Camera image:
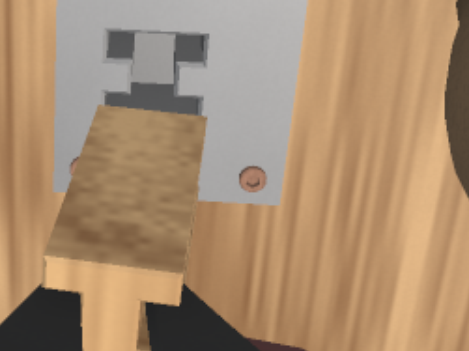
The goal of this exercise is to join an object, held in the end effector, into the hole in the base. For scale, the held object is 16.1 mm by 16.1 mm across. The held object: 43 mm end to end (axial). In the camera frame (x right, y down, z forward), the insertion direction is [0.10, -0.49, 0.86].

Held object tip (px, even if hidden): (148, 157)
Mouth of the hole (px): (153, 79)
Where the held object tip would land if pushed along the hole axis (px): (152, 79)
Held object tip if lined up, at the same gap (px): (149, 157)
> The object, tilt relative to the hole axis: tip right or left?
Right
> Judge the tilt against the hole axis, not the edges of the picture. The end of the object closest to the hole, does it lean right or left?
It leans right.
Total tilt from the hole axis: 5.1 degrees
